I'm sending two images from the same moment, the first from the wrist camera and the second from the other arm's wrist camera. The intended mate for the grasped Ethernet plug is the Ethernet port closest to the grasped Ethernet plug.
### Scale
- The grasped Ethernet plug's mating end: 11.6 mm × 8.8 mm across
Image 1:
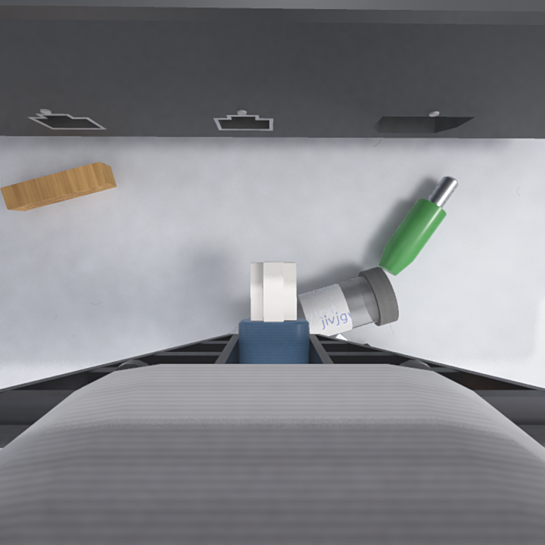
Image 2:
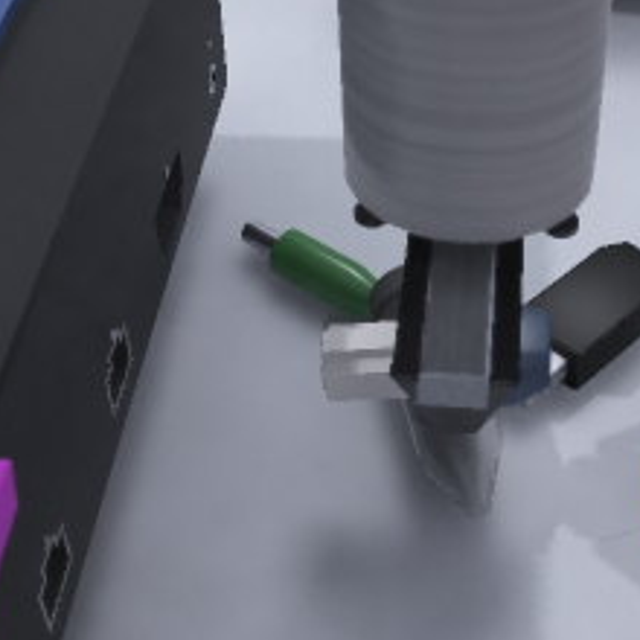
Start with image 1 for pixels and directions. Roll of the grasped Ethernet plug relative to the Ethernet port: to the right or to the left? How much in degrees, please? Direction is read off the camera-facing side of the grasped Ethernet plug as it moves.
left, 1°
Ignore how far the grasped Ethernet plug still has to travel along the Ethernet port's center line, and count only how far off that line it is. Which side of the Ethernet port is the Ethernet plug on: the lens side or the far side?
the far side
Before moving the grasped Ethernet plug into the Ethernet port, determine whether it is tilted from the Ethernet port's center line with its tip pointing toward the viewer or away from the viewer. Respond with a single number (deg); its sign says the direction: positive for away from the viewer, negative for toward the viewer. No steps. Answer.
+9
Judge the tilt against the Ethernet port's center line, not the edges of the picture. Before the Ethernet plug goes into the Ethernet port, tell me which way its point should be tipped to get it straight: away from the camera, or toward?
Toward
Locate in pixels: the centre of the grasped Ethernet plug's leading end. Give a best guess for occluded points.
x=273, y=263
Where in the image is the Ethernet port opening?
x=244, y=124
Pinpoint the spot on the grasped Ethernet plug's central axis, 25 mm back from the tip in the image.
x=274, y=358
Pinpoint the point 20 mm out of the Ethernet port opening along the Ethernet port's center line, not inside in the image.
x=245, y=206
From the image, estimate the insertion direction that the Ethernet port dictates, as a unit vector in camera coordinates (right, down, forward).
[0.00, -0.99, -0.11]
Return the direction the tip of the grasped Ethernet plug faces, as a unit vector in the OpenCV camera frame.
[-0.01, -1.00, 0.06]
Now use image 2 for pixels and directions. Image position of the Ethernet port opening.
x=119, y=370
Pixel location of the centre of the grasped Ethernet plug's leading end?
x=328, y=363
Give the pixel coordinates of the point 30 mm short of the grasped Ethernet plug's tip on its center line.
x=504, y=353
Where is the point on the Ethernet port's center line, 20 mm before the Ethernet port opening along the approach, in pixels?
x=235, y=379
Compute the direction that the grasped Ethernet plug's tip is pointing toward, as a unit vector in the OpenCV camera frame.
[-0.97, 0.07, 0.24]
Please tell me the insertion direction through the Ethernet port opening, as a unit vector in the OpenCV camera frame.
[-0.99, -0.05, 0.14]
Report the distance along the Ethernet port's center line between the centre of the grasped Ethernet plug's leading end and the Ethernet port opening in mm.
34.6 mm
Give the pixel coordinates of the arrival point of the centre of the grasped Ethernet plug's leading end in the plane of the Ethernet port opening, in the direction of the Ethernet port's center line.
x=130, y=349
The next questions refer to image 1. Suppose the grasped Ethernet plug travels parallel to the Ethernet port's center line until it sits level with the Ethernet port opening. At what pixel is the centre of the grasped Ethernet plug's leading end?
x=273, y=127
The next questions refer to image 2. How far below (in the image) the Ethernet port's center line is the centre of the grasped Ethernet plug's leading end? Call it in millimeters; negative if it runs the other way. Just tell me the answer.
-3.8
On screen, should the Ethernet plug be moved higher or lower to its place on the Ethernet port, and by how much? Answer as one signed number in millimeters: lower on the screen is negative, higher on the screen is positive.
-3.8 mm
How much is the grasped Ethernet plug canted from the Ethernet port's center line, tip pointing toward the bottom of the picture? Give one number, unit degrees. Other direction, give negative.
+7
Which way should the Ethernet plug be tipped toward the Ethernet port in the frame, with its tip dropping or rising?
rising
